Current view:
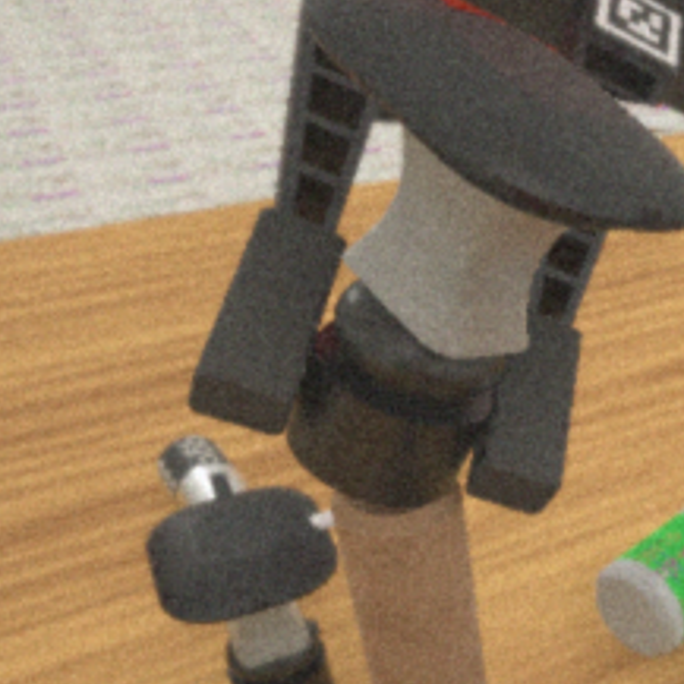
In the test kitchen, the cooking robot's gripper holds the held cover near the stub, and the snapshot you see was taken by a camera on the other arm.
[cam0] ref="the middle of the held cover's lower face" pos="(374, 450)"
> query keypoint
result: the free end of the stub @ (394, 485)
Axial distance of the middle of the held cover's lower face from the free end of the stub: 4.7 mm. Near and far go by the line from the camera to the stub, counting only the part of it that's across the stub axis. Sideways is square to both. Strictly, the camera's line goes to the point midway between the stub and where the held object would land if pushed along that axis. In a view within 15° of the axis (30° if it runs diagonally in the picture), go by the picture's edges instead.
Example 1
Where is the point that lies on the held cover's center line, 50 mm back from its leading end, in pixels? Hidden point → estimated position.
(525, 93)
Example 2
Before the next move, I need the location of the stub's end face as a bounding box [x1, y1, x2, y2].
[343, 457, 444, 515]
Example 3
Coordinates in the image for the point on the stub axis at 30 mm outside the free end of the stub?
(356, 273)
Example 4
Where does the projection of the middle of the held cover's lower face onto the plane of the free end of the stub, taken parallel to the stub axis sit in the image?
(379, 480)
